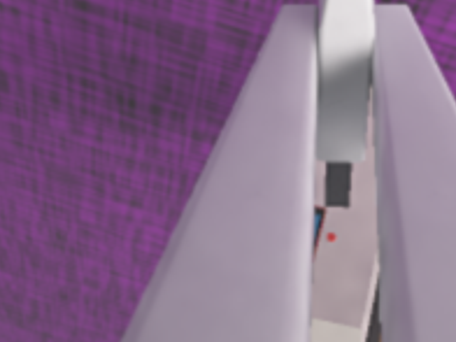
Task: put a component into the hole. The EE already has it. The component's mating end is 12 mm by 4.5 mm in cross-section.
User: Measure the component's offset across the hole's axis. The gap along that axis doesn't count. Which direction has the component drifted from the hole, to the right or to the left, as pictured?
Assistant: It has drifted to the right.

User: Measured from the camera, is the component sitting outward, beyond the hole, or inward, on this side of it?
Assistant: Inward

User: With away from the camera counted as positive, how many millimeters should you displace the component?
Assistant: 5.7 mm

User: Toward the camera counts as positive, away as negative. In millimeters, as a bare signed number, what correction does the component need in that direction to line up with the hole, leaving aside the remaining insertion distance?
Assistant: -5.7

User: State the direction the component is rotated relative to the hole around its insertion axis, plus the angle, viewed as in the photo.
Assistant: counterclockwise, 13°

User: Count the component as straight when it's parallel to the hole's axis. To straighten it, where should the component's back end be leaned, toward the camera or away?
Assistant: It should be leaned toward the camera.

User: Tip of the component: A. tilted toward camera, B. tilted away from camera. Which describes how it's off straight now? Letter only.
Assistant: A

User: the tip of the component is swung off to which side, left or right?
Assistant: left
